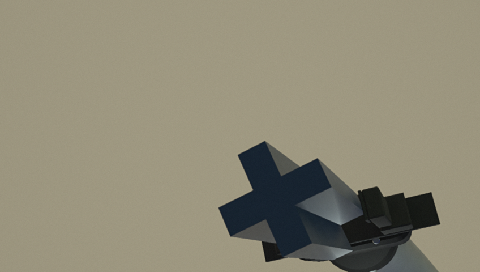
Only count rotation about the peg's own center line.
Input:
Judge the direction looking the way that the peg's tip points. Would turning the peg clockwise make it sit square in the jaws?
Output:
no
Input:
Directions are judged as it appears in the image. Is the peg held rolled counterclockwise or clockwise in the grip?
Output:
counterclockwise
